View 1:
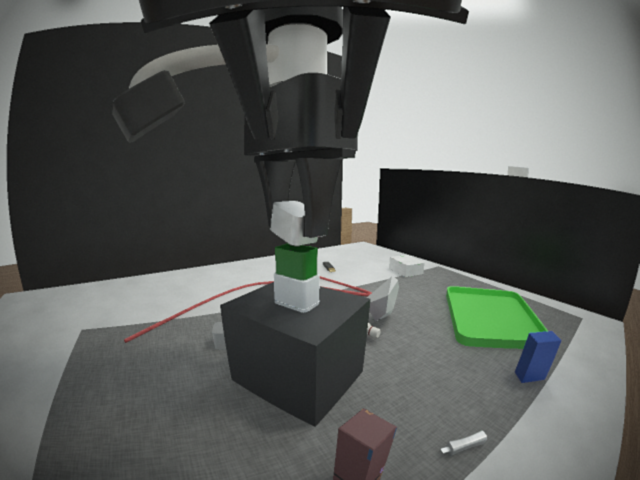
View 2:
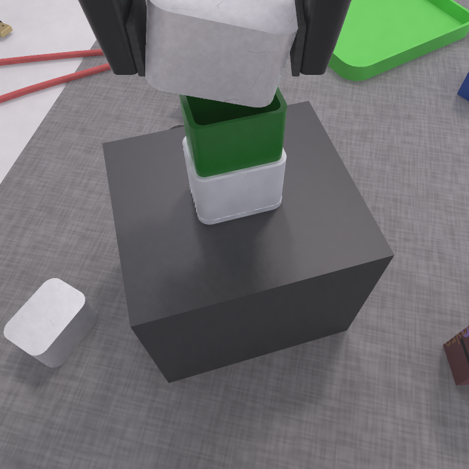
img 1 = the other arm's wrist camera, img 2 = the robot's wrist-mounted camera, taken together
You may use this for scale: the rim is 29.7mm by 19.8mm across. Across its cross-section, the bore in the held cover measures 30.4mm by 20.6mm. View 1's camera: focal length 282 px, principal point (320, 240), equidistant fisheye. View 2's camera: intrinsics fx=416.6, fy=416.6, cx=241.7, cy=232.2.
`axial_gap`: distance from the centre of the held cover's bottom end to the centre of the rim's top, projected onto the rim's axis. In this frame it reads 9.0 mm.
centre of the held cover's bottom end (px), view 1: (293, 235)
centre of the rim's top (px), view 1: (296, 247)
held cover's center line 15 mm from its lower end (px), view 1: (295, 217)
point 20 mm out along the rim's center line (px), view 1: (296, 222)
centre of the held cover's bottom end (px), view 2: (211, 69)
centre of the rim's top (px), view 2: (232, 98)
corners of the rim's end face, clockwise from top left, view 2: (176, 86), (268, 68), (290, 110), (190, 131)
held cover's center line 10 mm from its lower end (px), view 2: (217, 37)
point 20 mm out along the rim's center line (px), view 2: (230, 36)
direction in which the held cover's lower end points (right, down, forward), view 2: [-0.22, 0.52, 0.83]
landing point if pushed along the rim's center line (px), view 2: (213, 95)
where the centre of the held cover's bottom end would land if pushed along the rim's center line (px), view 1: (293, 246)
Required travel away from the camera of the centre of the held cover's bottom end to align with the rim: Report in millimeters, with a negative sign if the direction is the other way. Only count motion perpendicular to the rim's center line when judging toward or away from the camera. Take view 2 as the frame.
-1.6
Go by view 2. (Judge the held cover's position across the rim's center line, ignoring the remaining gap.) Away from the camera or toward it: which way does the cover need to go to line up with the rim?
toward
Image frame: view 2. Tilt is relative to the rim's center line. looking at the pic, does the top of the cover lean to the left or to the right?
right
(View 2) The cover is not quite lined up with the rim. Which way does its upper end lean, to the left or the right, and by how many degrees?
To the right, 13°
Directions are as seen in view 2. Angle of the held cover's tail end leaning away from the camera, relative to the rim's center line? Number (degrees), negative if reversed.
-1
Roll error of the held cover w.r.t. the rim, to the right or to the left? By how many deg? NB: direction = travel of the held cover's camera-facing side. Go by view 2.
16° left
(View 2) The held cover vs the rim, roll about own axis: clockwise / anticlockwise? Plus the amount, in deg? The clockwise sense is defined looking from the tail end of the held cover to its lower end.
16° clockwise
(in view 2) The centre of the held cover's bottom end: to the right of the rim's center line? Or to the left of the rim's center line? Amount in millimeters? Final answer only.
5.5 mm left
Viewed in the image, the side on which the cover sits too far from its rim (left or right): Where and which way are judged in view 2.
Left
